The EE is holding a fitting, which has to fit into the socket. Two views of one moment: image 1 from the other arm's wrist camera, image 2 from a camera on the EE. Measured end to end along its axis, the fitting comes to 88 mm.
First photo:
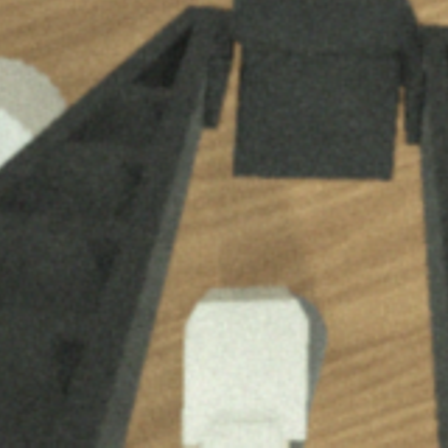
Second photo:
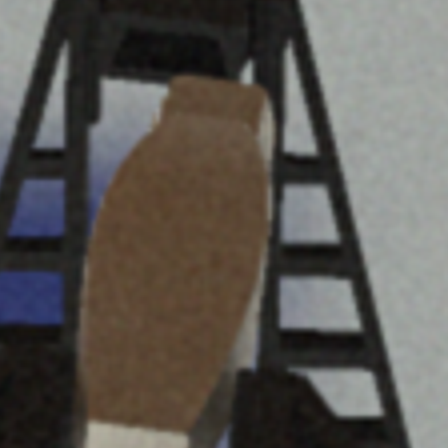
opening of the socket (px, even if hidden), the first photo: [311, 163]
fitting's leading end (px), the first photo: [247, 294]
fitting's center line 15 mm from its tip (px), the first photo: [245, 403]
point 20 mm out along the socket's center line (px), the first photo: [300, 302]
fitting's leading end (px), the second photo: [218, 95]
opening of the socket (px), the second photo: [171, 52]
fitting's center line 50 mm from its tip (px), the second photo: [179, 264]
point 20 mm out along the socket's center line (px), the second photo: [163, 92]
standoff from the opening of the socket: 19 mm
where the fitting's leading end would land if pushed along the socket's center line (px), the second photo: [222, 57]
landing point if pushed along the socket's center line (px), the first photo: [257, 161]
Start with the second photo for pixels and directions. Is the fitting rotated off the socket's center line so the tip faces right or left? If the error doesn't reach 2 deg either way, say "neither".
right
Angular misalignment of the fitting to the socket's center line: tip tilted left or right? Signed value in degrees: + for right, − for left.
+2.5
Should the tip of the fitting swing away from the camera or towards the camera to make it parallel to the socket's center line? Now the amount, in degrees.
away, 5.2 deg
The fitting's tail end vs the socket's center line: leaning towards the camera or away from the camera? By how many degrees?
away, 5.2 deg
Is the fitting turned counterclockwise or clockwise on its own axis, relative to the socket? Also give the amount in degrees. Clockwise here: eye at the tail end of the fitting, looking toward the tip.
0.0 deg
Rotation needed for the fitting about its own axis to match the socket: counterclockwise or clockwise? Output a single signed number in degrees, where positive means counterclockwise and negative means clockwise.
0.0
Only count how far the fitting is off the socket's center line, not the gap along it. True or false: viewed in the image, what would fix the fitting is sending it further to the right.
False
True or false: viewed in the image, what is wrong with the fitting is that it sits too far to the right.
True
